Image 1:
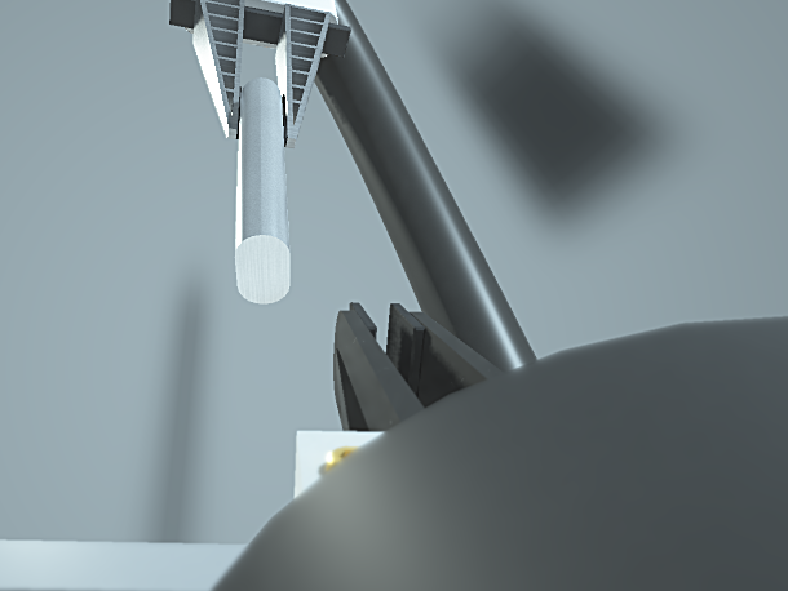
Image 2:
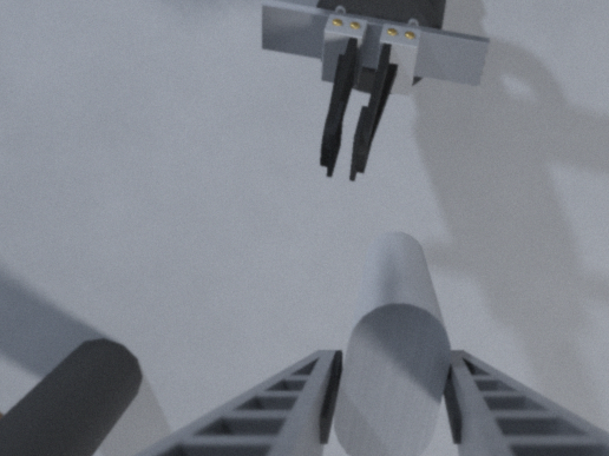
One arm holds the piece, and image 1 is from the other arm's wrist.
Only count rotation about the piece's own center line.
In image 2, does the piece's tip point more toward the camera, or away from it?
Away
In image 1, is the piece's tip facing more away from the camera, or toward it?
Toward
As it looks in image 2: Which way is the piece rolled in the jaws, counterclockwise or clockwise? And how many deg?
Clockwise, 11°
